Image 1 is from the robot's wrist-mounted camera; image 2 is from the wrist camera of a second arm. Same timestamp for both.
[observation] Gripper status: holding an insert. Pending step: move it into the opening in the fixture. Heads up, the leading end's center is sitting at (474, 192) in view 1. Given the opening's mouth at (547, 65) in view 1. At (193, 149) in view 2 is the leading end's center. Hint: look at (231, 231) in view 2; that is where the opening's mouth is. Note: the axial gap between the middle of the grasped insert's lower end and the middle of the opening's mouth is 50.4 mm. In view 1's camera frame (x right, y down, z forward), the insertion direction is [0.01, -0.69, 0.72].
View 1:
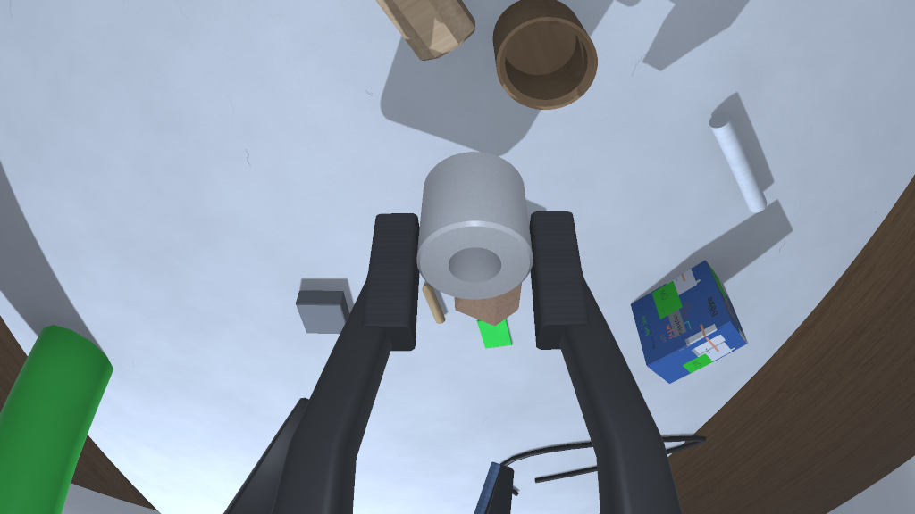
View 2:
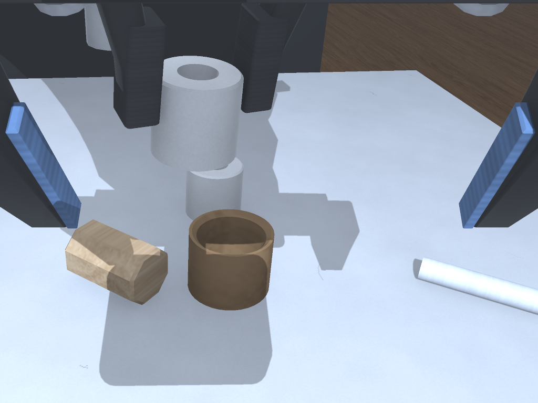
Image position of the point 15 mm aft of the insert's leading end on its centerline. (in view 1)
(474, 230)
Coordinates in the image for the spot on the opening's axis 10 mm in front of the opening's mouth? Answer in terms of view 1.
(551, 76)
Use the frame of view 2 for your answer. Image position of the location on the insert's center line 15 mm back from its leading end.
(196, 108)
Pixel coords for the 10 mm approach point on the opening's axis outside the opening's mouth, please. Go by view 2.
(233, 211)
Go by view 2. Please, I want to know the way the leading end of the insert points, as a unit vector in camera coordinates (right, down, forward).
[-0.11, 0.83, 0.55]
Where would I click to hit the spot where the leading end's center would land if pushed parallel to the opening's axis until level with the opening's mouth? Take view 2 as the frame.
(190, 270)
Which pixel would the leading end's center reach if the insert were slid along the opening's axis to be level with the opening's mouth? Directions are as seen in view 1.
(472, 110)
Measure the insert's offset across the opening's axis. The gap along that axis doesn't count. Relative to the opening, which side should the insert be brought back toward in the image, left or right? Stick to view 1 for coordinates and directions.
Right
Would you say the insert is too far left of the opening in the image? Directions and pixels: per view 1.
Yes
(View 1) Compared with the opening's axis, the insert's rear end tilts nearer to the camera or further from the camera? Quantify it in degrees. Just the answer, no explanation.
4 degrees further
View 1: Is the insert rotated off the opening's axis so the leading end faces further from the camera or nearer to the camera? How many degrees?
4 degrees nearer
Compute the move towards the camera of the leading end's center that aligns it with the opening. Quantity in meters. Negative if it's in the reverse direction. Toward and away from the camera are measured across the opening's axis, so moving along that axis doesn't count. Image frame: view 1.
0.0134
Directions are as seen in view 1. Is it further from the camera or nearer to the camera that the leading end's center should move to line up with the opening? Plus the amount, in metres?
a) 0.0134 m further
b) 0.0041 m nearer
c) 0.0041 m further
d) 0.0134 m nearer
d
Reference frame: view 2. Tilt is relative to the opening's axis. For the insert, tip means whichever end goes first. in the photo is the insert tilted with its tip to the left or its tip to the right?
left
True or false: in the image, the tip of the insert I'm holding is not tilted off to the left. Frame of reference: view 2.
False
